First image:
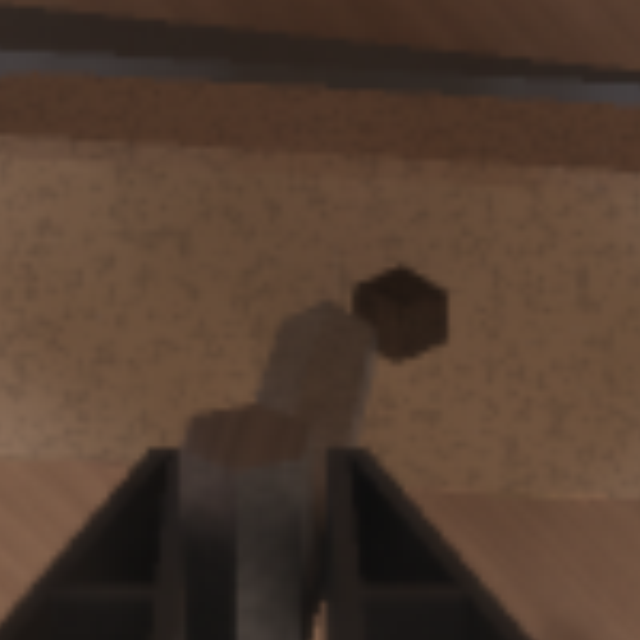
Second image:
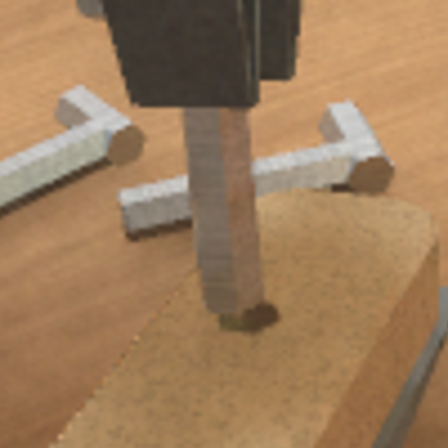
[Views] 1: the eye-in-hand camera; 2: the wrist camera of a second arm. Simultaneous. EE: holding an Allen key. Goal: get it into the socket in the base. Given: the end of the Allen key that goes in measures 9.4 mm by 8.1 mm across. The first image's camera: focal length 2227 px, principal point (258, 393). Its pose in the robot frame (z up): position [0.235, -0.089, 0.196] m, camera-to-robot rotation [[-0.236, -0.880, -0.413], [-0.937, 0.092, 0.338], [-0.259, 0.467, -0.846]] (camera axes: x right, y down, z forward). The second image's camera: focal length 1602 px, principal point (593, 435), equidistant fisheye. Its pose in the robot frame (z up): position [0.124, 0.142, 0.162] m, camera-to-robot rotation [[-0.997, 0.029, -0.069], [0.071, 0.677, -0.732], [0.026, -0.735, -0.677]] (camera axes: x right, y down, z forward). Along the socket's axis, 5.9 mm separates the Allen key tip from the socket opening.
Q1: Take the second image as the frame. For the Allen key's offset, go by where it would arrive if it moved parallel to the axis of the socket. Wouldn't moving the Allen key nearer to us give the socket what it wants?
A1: No

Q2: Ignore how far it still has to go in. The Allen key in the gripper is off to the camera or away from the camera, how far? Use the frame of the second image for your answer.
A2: To the camera, 5.4 mm.

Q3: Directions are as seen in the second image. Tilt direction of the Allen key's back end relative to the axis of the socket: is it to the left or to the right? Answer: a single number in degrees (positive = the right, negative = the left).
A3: -2

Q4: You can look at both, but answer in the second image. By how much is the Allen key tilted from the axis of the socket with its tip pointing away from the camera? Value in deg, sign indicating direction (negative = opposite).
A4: +1

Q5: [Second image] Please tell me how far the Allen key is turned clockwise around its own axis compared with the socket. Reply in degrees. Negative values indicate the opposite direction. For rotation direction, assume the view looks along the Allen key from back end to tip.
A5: -1

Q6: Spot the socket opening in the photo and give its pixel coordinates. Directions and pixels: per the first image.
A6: (399, 315)

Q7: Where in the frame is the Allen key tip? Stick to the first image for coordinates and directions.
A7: (328, 345)

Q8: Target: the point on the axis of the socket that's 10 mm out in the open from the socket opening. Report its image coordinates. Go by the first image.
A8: (391, 368)

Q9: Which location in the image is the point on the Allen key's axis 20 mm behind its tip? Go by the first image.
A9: (296, 458)

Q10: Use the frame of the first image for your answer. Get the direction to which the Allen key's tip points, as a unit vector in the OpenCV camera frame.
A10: [0.15, -0.46, 0.87]

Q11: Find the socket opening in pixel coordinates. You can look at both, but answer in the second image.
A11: (248, 316)

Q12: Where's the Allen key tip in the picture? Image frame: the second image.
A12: (233, 300)

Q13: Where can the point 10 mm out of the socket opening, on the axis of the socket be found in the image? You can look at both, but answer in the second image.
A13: (244, 254)

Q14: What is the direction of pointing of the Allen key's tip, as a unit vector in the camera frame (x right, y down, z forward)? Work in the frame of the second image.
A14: [-0.03, 0.81, 0.59]

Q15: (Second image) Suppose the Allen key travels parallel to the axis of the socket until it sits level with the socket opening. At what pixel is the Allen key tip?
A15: (235, 337)

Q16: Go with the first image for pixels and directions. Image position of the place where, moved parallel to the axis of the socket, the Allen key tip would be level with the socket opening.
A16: (333, 314)
